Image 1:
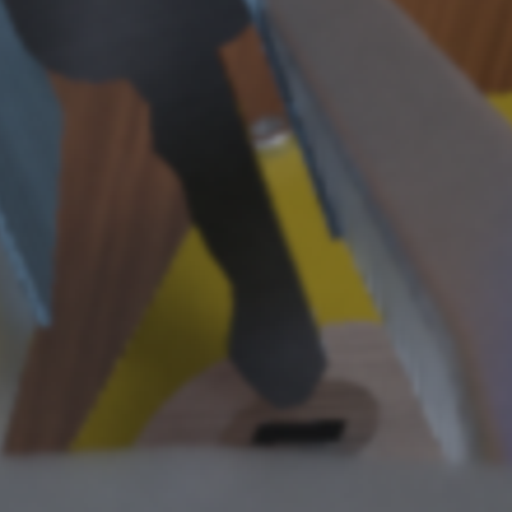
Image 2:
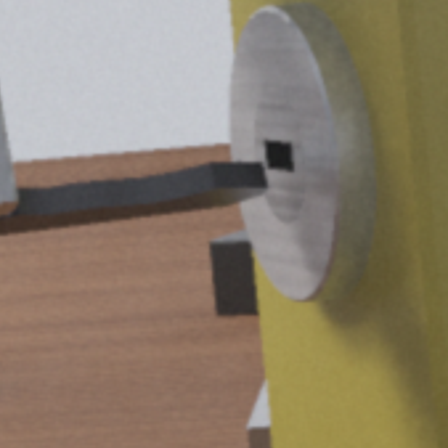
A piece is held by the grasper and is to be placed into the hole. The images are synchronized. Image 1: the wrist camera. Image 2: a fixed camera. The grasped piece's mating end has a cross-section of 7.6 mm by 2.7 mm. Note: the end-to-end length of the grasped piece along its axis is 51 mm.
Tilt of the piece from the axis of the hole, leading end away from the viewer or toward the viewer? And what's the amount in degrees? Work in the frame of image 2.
0.2 degrees toward
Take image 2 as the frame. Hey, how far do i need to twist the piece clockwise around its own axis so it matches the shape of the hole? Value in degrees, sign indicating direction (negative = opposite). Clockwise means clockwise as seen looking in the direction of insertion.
20.4
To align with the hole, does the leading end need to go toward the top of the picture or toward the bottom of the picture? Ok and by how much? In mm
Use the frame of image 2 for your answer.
2 mm up
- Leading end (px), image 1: (292, 396)
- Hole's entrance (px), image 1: (298, 432)
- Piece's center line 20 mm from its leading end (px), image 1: (216, 192)
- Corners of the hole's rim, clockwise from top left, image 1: (258, 422), (348, 418), (339, 443), (247, 447)
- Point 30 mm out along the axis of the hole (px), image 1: (179, 119)
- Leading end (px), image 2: (262, 178)
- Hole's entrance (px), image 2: (279, 155)
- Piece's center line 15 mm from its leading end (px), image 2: (118, 197)
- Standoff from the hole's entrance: 2 mm
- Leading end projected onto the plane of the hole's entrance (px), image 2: (282, 176)
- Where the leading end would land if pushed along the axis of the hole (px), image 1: (300, 416)
